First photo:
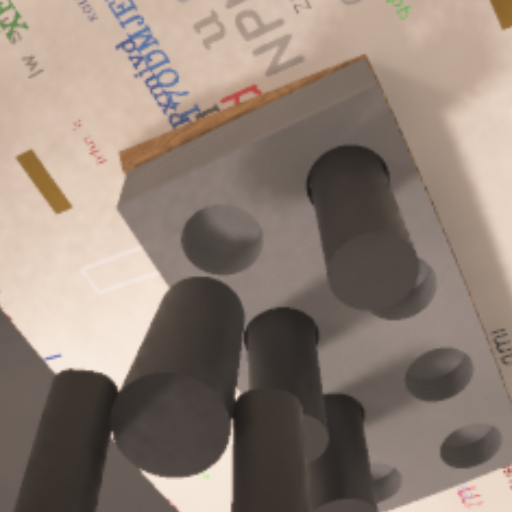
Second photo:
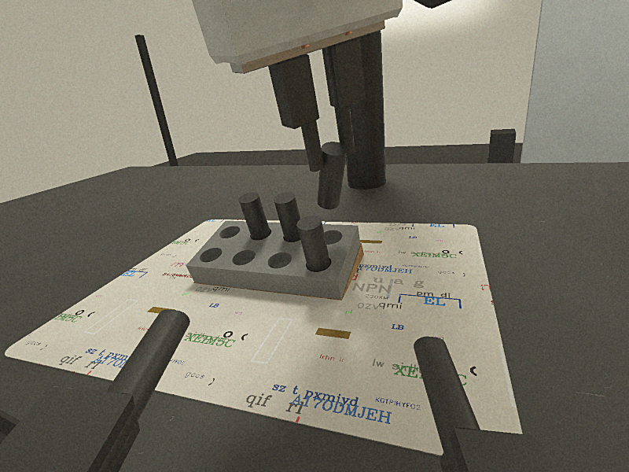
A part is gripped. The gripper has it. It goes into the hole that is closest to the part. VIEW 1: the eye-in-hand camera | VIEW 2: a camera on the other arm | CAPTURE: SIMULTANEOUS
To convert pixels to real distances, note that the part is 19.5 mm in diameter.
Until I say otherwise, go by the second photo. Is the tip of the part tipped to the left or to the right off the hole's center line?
left

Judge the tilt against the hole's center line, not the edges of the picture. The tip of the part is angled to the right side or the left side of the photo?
It is angled to the left side.

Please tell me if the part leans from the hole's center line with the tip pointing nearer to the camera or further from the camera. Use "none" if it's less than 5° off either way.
further

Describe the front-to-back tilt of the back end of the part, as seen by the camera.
Leaning toward the camera

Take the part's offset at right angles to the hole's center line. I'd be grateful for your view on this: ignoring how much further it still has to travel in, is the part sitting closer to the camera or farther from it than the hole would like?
farther

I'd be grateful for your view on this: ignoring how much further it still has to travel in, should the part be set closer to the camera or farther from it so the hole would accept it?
closer
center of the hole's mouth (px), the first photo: [222, 240]
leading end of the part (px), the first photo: [201, 317]
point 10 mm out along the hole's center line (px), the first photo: [221, 260]
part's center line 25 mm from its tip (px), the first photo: [188, 361]
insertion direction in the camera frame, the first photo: [0.04, -0.45, 0.89]
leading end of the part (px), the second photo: [328, 202]
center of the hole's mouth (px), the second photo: [330, 237]
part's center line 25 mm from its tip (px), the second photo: [330, 178]
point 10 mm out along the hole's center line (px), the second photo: [328, 228]
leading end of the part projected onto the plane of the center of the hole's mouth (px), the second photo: [334, 235]
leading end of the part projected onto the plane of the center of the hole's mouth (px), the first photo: [206, 237]

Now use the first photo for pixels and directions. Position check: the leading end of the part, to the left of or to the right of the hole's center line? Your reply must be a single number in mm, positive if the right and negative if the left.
-4.1

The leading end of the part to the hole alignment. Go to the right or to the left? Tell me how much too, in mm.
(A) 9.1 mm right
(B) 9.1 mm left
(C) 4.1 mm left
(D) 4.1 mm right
D
